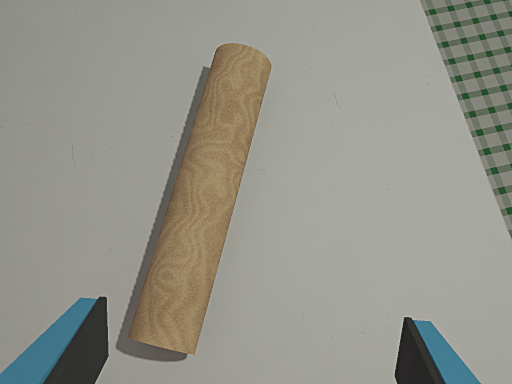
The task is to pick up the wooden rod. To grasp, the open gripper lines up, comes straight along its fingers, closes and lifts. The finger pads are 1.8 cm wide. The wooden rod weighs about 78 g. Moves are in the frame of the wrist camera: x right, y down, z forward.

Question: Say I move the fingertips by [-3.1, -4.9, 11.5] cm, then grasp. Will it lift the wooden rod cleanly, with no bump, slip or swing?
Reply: No

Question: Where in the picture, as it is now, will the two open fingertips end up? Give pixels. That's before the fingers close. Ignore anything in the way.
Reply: [113, 162] and [267, 172]

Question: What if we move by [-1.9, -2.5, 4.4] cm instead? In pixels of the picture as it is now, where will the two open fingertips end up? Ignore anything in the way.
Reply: [89, 219] and [306, 233]

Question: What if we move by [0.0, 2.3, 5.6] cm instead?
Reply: [152, 348] and [356, 362]

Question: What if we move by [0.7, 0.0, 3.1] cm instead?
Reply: [158, 300] and [392, 316]

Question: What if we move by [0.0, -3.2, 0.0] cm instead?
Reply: [108, 201] and [398, 220]
